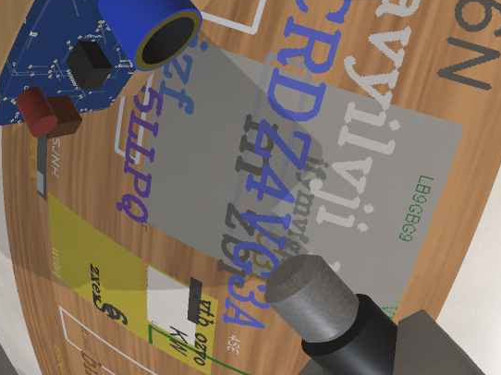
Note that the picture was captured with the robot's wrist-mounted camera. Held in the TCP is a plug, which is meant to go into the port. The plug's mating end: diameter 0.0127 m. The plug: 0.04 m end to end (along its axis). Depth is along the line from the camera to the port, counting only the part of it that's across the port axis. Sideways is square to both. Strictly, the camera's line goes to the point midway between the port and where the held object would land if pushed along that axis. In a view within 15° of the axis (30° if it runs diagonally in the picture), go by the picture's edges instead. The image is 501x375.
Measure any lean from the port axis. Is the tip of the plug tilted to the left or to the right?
The tip is tilted to the right.

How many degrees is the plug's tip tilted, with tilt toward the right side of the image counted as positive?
7°

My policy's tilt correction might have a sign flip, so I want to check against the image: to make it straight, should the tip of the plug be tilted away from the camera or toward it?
The tip should be tilted away from the camera.

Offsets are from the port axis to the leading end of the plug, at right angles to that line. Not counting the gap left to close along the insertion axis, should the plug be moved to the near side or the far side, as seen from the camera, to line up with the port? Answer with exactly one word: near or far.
far

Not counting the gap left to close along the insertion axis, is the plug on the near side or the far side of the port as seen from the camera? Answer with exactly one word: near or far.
near

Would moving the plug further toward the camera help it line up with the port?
No

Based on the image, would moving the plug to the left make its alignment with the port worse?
Yes

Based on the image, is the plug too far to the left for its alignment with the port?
Yes

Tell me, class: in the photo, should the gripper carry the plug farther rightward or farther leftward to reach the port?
It should carry it farther rightward.
